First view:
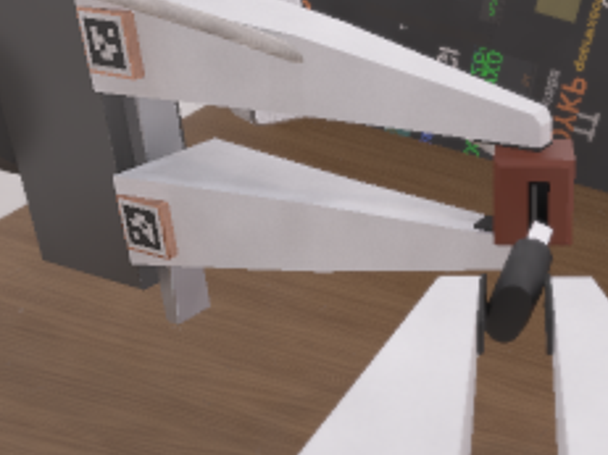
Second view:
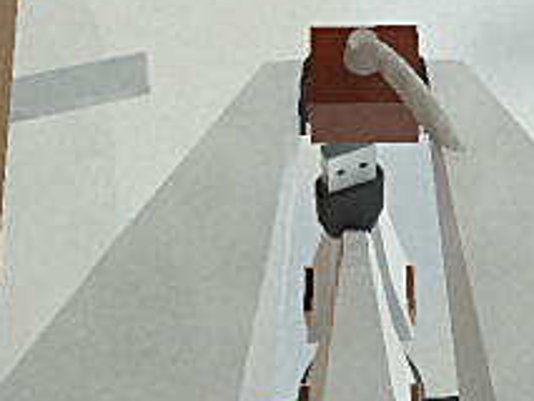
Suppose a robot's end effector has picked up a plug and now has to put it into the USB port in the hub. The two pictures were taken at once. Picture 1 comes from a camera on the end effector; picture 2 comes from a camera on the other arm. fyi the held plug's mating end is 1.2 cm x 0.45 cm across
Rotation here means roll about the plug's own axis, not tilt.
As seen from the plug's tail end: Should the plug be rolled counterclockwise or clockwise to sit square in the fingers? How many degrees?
Counterclockwise, 21°
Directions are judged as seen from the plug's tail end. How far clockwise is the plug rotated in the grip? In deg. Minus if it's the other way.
21
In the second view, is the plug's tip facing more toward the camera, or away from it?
Toward
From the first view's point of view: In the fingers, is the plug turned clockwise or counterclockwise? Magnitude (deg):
Clockwise, 21°
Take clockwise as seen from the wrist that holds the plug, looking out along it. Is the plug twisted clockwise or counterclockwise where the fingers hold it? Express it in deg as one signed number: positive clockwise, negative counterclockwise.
21
